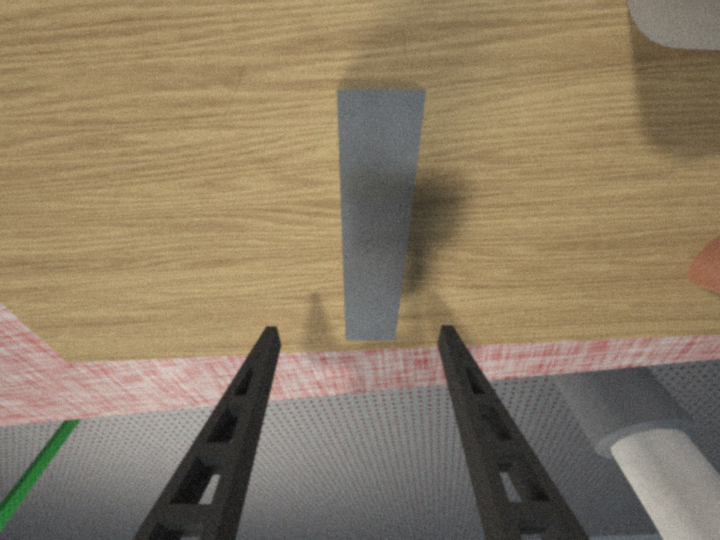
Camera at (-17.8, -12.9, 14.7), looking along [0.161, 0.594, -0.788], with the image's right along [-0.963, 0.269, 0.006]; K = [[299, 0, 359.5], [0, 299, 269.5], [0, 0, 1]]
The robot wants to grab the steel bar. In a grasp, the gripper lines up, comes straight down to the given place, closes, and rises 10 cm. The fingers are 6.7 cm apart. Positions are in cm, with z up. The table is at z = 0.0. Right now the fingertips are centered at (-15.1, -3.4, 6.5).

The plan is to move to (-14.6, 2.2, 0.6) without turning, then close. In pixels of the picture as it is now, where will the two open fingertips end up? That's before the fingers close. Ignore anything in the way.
(324, 319) and (421, 318)

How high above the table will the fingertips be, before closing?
0.6 cm

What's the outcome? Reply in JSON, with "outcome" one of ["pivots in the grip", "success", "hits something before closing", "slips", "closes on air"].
{"outcome": "pivots in the grip"}

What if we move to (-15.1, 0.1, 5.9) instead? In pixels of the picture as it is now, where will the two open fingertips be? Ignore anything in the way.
(311, 369) and (444, 368)

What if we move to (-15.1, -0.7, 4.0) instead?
(310, 328) and (434, 328)
